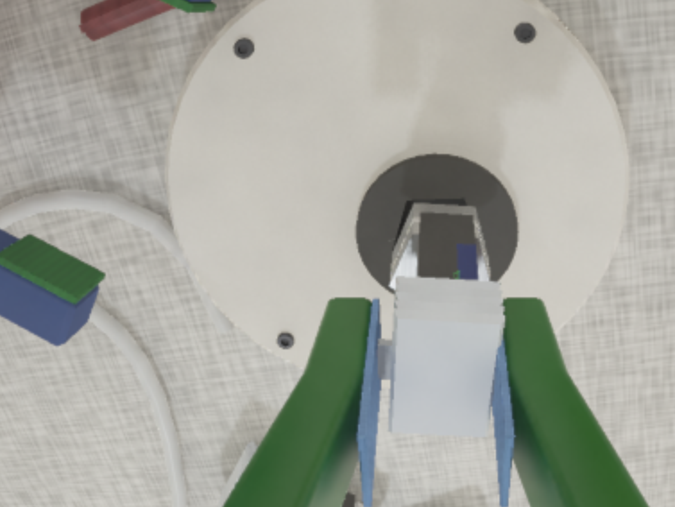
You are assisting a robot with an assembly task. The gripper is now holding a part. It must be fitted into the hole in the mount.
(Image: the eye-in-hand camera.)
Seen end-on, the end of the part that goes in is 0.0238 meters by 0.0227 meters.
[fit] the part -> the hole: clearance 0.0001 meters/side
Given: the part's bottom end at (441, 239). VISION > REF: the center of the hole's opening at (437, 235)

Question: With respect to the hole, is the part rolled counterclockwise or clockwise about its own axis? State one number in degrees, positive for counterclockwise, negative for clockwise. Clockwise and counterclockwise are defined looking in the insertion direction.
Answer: -6

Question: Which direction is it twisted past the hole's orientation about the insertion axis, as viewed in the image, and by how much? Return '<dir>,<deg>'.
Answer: clockwise,6

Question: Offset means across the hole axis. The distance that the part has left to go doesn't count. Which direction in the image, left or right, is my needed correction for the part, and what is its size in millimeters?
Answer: Left, 1.2 mm

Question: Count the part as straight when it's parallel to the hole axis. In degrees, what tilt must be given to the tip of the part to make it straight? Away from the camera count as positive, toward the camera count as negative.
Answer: +4°

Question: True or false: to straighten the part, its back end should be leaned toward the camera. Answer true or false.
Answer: true

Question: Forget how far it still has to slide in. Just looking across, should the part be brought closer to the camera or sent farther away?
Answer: farther away

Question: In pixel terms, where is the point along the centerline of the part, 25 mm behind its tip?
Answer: (442, 294)

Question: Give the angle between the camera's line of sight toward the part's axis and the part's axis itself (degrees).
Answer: 29

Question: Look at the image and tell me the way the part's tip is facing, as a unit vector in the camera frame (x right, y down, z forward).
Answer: [0.00, -0.59, 0.81]

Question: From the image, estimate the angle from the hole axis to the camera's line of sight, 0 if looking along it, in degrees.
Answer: 25

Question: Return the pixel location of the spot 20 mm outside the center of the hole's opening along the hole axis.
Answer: (436, 270)

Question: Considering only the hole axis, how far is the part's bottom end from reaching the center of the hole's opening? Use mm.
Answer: 12.4 mm

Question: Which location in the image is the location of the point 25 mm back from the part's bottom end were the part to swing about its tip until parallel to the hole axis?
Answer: (441, 287)

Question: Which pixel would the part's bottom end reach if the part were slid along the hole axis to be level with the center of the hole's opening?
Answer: (441, 219)
